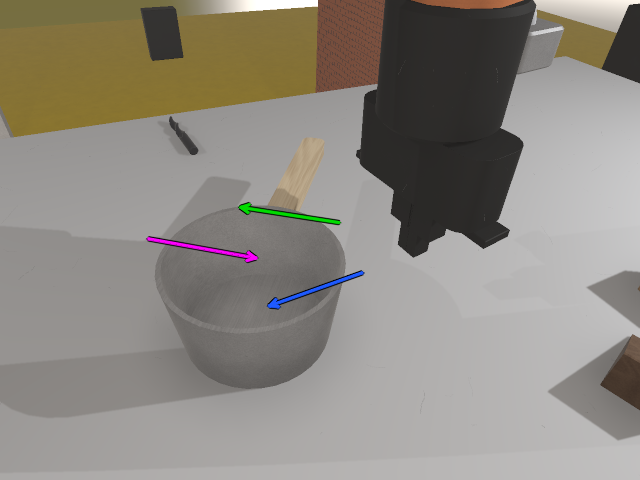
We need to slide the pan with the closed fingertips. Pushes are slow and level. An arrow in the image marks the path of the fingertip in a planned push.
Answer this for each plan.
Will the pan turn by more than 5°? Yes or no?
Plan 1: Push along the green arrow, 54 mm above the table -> Yes
